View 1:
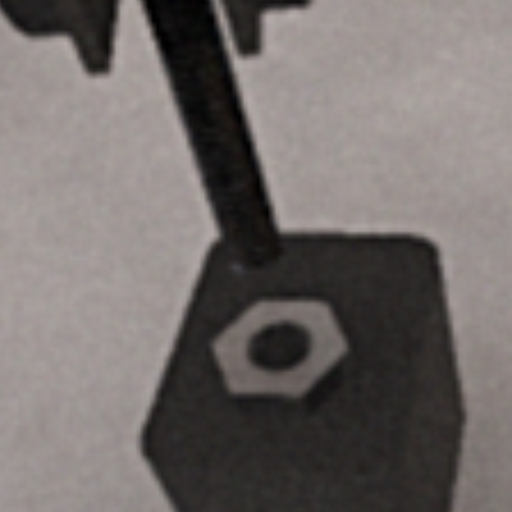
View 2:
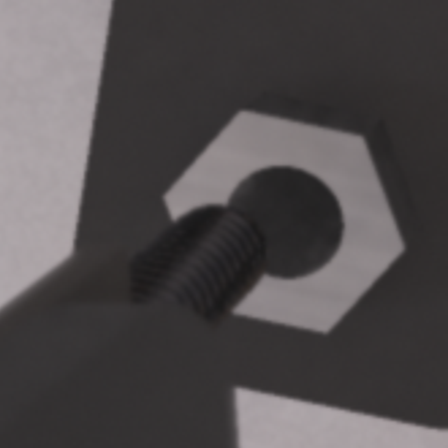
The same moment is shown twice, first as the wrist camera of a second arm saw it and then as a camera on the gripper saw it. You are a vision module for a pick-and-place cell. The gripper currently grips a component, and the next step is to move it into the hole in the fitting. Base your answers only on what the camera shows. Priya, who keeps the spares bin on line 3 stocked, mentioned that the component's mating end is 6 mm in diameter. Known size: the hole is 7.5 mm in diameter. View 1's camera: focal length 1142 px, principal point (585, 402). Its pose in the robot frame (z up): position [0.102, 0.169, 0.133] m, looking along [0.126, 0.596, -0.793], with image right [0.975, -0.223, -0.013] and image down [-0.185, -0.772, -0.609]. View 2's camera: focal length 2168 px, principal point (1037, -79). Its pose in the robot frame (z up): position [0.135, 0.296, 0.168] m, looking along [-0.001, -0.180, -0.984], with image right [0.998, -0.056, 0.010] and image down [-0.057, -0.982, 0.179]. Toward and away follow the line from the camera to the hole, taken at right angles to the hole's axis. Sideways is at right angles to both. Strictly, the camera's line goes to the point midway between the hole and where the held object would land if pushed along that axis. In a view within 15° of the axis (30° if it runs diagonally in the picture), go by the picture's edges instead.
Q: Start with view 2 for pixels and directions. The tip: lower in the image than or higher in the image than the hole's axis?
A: higher
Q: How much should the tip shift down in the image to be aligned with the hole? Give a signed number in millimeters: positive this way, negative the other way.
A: +2.2
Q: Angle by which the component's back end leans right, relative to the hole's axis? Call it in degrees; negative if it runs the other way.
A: +1
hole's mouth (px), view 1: (279, 346)
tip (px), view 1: (256, 254)
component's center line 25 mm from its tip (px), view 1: (191, 46)
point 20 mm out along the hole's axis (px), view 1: (233, 211)
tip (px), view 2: (218, 250)
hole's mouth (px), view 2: (284, 222)
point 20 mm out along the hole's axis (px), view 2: (160, 340)
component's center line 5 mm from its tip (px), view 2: (187, 280)
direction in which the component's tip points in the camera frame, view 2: [-0.03, -0.18, 0.98]
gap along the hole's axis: 11.9 mm
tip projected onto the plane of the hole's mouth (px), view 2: (287, 188)
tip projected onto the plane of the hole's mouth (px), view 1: (282, 330)
